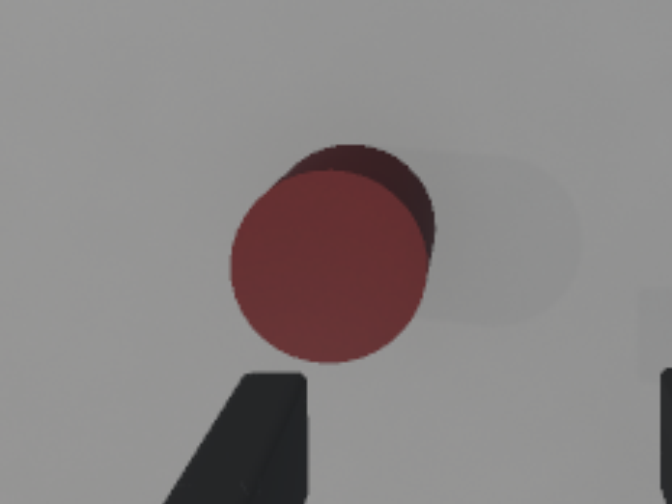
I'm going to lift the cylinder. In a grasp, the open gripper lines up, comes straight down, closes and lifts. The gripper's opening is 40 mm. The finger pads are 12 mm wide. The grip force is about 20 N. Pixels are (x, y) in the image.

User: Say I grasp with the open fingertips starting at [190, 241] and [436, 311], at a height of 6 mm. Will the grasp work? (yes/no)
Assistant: yes
